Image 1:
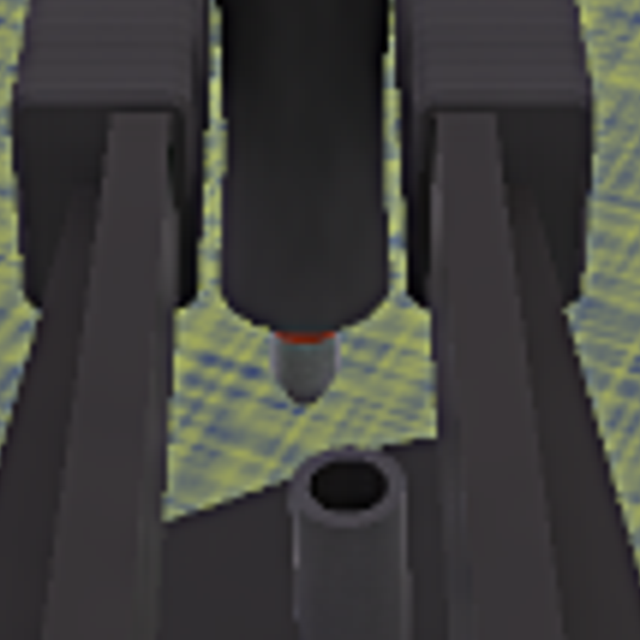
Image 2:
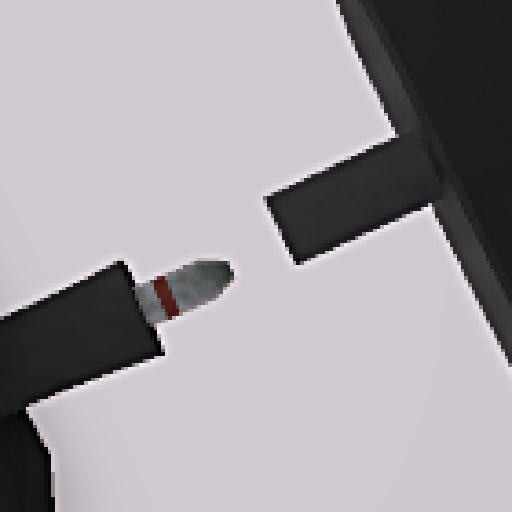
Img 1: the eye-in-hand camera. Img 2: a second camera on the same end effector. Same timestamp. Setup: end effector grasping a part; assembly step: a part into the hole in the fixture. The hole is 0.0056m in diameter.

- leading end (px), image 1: [305, 396]
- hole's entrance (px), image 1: [348, 485]
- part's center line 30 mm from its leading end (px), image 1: [303, 48]
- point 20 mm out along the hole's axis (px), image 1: [339, 268]
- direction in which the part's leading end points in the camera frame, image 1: [0.00, 0.84, 0.54]
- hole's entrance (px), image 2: [279, 232]
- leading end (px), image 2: [232, 269]
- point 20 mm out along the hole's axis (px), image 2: [113, 308]
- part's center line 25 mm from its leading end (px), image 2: [28, 355]
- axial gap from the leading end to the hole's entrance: 6 mm
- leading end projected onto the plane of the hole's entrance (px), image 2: [285, 244]
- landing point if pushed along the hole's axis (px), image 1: [308, 464]
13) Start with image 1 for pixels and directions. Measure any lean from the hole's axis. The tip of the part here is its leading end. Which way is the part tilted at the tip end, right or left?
Left
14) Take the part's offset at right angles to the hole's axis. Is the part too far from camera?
Yes
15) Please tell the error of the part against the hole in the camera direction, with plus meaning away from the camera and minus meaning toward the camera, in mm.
+2 mm
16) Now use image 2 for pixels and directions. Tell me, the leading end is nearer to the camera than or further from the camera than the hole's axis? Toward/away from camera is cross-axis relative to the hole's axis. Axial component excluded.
further
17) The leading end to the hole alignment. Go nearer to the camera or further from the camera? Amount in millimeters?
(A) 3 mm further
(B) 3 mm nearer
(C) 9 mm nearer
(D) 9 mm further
B
